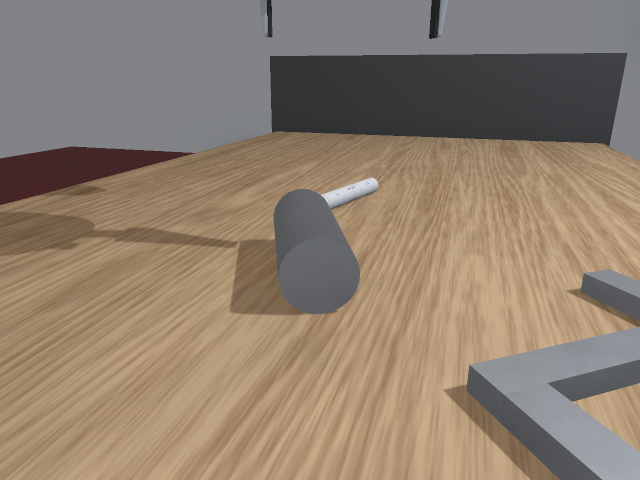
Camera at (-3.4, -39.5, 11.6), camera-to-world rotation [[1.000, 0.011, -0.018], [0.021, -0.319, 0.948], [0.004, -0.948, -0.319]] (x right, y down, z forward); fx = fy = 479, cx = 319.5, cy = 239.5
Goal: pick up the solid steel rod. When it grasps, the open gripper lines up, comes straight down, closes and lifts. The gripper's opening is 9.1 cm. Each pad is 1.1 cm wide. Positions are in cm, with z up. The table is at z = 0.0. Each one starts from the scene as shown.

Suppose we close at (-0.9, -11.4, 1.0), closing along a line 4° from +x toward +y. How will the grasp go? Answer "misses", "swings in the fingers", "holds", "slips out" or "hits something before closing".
hits something before closing

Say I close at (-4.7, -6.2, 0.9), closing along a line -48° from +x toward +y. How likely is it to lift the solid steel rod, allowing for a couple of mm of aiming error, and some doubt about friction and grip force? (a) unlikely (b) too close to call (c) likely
a

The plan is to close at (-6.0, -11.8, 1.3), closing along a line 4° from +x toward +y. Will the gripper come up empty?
No

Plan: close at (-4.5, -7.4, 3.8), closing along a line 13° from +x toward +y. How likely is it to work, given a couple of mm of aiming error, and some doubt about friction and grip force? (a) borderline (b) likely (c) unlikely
c

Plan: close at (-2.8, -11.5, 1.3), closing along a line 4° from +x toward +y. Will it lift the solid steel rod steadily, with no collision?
Yes

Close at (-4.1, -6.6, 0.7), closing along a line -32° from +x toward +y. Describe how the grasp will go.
It slips out as the fingers close.

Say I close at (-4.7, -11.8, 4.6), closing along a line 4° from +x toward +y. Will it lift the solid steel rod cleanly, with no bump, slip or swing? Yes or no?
No

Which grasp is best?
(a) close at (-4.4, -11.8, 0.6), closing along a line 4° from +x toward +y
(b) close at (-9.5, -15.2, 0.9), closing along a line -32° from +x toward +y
(a)

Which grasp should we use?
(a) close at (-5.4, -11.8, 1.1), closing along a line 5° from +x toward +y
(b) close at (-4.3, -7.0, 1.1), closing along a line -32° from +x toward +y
(a)

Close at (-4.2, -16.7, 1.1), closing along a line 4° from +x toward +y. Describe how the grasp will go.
It swings in the fingers, since they grip too far from its center of mass.

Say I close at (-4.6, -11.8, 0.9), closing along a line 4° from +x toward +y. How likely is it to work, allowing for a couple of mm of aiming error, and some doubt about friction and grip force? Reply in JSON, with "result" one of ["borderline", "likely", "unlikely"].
{"result": "likely"}

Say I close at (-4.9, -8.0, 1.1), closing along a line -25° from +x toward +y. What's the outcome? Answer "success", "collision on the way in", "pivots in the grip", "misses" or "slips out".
pivots in the grip
